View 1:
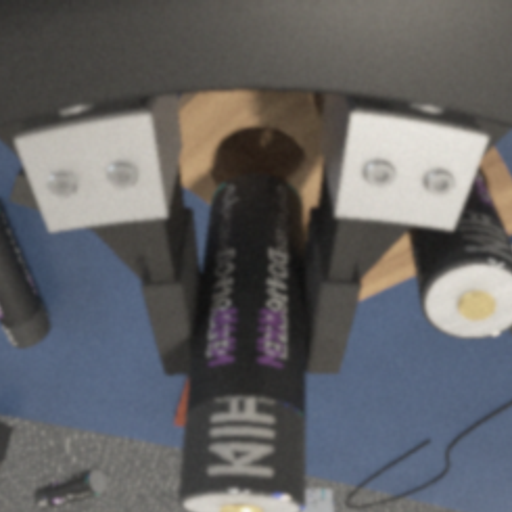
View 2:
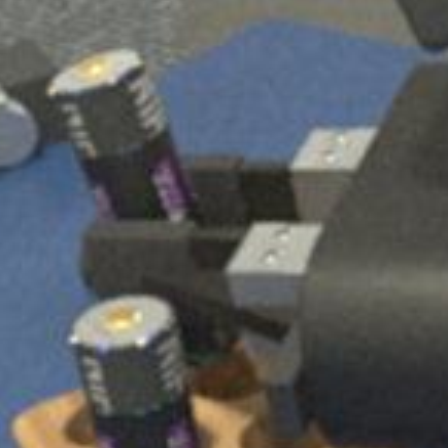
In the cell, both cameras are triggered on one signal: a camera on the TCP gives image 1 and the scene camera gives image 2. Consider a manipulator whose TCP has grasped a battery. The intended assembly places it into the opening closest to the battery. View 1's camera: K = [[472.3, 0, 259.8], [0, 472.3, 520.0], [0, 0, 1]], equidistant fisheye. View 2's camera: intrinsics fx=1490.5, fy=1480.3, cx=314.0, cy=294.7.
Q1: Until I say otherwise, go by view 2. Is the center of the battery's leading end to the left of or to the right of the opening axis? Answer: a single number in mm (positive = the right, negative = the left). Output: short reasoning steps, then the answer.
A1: Tip at [202, 344], opening at [233, 373]
Gap along the axis ≈ 7.8 mm
Pushed straight in, it lands at [207, 372]
Its miss has a component of 24.9 px to the left
Scale that way ≈ 4.31 px/mm
Offset = 24.9 / 4.31 = 5.8 mm
Answer: -5.8
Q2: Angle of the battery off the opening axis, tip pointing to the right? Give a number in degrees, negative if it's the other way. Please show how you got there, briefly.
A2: Tip at [202, 344]
50 mm back along its center line: [127, 154]
If it were straight, that would be at [161, 147]
The difference has a component of 34.7 px to the left
At about 4.66 px/mm, that's 34.7 / 4.66 = 7.4 mm
Its back end leans asin(7.4 / 50) = 9° that way, so its tip points to the right
Answer: 9
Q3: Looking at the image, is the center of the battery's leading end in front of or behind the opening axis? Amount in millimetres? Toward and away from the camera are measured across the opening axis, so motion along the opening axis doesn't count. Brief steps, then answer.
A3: View 2: tip at [202, 344], opening at [233, 373]
View 1: tip at [257, 206], opening at [259, 167]
Let g be the gap along the axis, d the offset away from view 2's camera, and s the offset to the right in view 2
s ≈ -5.8 mm
In view 2 it looks 8.1 mm out along the axis: 0.86 g + 0.51 d = 8.1
In view 1 it looks 1.1 mm across the axis (right is positive): -0.81 d - 0.59 s = 1.1
Solving: g = 7.7 mm, d = 2.9 mm
Answer: 2.9 mm behind
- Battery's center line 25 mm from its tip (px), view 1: [252, 286]
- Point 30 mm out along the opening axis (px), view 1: [245, 240]
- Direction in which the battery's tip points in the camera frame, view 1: [0.03, -0.98, 0.18]
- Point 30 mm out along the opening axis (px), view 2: [211, 260]
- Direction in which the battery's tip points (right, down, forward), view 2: [0.28, 0.84, 0.46]
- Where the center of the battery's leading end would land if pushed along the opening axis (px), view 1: [260, 189]
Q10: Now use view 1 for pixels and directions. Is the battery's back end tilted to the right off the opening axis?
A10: Yes
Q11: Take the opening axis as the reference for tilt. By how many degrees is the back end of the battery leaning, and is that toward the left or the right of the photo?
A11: 4°, toward the right.
